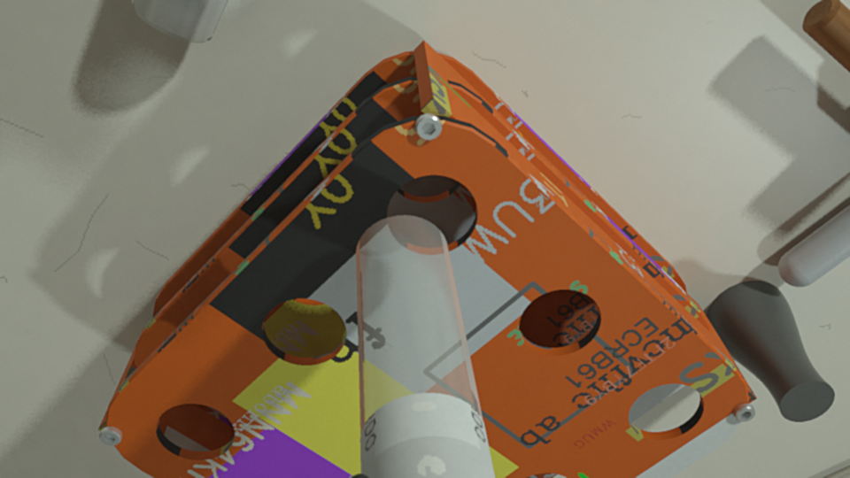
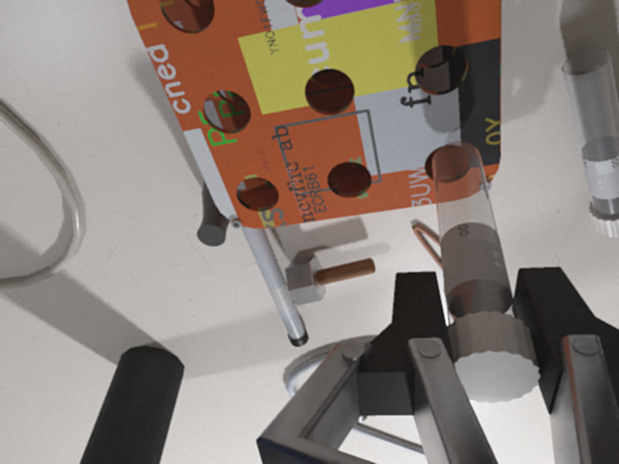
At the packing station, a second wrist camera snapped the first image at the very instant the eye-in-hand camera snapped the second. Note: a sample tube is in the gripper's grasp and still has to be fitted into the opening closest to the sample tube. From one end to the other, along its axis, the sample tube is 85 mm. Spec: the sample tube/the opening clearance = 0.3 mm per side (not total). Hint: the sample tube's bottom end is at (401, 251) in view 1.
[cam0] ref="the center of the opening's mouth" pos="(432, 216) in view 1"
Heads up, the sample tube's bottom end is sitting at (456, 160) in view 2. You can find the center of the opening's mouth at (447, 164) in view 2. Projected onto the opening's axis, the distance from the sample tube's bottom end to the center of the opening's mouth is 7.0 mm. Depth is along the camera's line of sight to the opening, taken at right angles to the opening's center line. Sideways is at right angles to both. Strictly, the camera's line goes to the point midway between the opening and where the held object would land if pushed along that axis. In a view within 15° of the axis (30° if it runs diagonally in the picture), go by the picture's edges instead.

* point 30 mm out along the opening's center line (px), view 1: (444, 315)
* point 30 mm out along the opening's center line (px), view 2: (462, 218)
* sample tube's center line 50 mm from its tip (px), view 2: (473, 264)
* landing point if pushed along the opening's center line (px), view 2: (452, 149)
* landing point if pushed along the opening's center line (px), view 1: (400, 230)

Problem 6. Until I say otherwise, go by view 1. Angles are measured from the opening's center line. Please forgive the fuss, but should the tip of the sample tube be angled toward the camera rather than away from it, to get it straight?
No

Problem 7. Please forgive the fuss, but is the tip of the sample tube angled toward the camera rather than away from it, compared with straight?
Yes

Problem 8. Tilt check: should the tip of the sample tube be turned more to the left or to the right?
right

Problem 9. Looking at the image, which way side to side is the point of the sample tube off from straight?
Left

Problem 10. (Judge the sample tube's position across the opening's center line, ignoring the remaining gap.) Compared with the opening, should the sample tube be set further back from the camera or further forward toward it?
Further forward

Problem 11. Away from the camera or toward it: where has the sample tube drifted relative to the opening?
Away from it

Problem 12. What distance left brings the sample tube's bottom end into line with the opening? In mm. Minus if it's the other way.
-6

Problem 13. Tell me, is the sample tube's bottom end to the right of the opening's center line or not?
no

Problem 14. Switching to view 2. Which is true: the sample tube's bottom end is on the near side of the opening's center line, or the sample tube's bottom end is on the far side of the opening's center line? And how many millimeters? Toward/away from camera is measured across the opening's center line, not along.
near side, 6 mm

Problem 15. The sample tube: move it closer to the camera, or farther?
Farther
